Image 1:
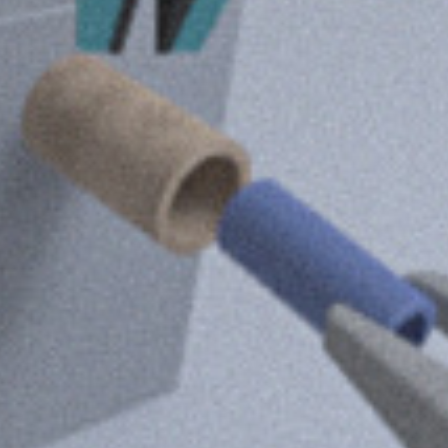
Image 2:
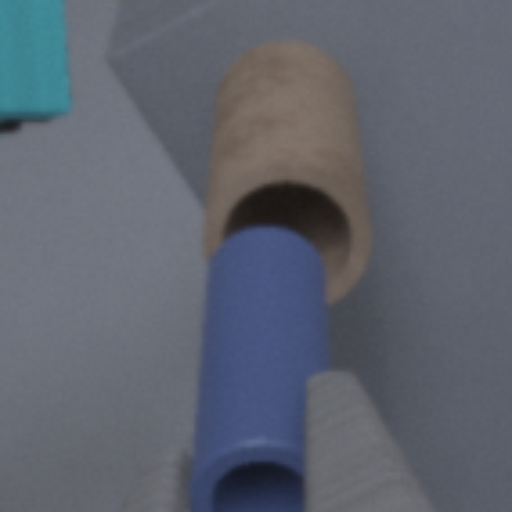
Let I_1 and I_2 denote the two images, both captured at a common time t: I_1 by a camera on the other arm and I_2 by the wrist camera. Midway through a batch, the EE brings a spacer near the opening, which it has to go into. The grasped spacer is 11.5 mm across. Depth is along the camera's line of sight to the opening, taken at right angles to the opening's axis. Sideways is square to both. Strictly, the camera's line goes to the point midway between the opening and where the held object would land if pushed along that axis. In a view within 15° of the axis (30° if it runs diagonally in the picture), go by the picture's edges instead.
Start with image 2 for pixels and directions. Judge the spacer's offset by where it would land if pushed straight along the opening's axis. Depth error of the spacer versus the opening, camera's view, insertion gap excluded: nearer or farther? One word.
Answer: nearer

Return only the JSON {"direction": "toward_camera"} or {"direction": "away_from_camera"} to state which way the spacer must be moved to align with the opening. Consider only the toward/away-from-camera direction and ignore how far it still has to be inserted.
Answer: {"direction": "away_from_camera"}

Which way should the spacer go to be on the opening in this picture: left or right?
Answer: right

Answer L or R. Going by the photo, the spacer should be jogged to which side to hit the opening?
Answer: R

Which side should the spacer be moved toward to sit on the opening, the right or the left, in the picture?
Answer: right

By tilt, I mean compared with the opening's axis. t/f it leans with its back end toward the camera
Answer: false
